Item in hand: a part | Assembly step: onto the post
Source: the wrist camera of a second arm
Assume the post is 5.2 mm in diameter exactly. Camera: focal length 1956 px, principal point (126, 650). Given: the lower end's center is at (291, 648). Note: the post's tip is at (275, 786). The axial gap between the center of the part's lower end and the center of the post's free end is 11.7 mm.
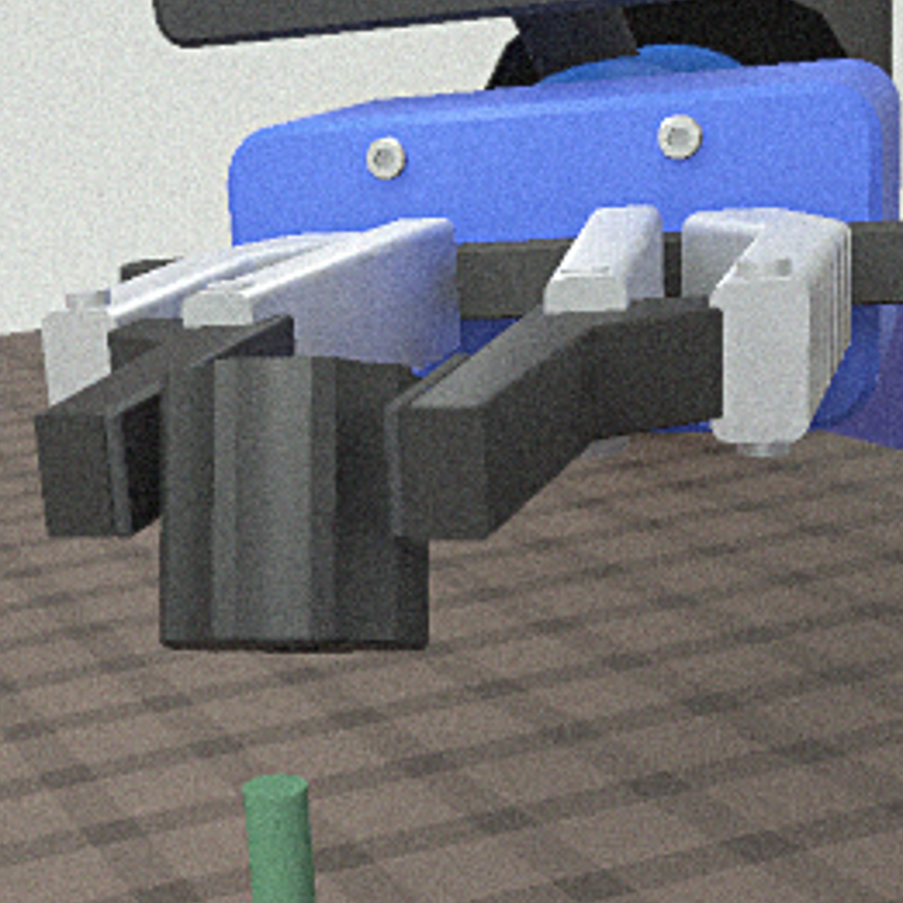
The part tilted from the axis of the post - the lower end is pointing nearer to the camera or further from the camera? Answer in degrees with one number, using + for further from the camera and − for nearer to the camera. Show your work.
If it were straight, the part would be seen about 72° from end-on
It's seen about 92° from end-on
Its upper end leans 92 - 72 = 20° further from the camera, so its lower end points nearer to the camera
=> -20
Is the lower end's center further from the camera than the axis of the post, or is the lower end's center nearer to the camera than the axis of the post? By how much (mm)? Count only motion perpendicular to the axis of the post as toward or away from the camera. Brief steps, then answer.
Lower end at (291, 648), post at (275, 786)
Gap along the axis ≈ 11.7 mm
Pushed straight on, it lands at (302, 787)
Its miss has a component of 3.7 px nearer to the camera
Scale that way ≈ 4.69 px/mm
Offset = 3.7 / 4.69 = 0.8 mm
=> 0.8 mm nearer
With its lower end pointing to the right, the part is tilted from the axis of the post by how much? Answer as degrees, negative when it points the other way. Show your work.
Lower end at (291, 648)
20 mm back along its center line: (293, 392)
If it were straight, that would be at (271, 394)
The difference has a component of 22.9 px to the right
At about 13.14 px/mm, that's 22.9 / 13.14 = 1.7 mm
Its upper end leans asin(1.7 / 20) = 5° that way, so its lower end points to the left
=> -5
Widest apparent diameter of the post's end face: 65 px
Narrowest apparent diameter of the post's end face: 24 px
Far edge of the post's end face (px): (274, 774)
